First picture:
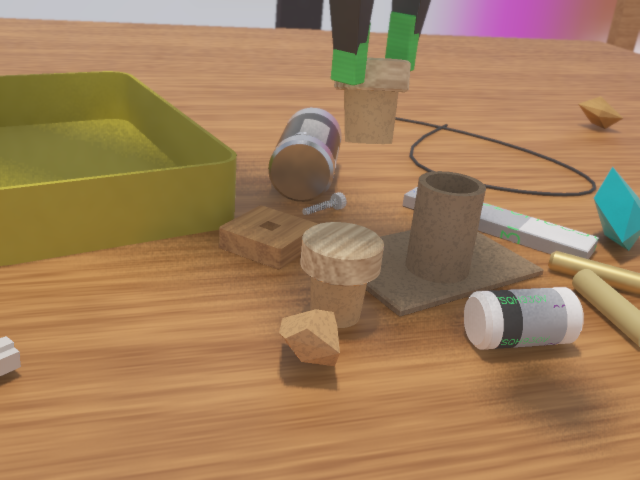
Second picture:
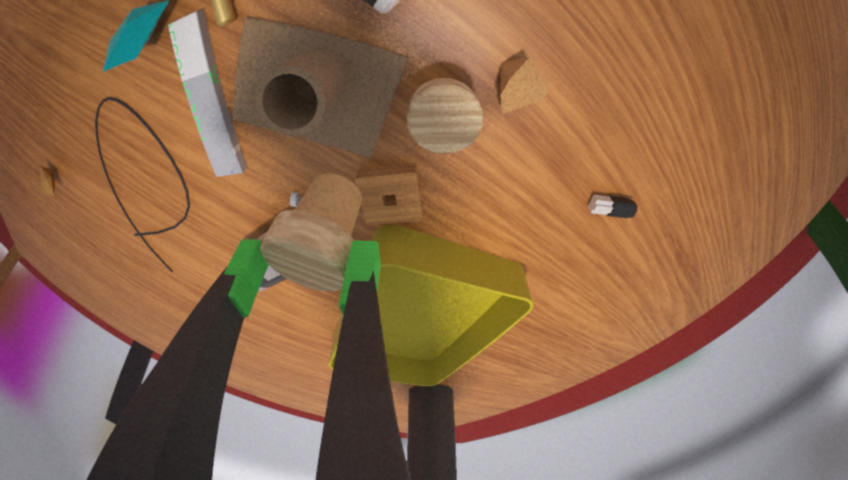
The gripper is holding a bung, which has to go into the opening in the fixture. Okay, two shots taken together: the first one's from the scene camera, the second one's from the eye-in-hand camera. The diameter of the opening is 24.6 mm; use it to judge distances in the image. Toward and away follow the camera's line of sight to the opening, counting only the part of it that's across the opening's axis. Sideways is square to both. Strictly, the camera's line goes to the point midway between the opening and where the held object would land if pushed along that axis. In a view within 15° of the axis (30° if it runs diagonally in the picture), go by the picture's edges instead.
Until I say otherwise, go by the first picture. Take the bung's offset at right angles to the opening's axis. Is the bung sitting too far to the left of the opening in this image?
Yes
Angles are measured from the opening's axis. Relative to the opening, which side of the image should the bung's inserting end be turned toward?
Left
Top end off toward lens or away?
away
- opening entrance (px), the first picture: (452, 183)
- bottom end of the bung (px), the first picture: (368, 142)
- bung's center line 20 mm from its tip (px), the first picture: (370, 98)
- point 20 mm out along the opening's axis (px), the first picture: (459, 141)
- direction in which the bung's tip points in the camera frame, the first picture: [-0.04, 0.98, 0.19]
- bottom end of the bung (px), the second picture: (337, 193)
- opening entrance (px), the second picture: (289, 102)
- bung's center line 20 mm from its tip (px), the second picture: (318, 231)
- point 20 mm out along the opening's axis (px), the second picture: (268, 121)
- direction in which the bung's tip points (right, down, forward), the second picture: [0.18, -0.80, 0.57]
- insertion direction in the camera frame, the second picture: [-0.01, -0.69, 0.72]
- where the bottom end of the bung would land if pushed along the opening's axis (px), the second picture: (343, 174)
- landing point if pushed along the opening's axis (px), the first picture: (364, 171)
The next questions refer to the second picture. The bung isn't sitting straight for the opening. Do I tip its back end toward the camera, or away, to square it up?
Toward
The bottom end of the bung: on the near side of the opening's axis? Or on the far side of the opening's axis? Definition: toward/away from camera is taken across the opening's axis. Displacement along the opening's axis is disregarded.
far side
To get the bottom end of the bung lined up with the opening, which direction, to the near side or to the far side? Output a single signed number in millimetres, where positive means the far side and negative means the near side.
-15.7
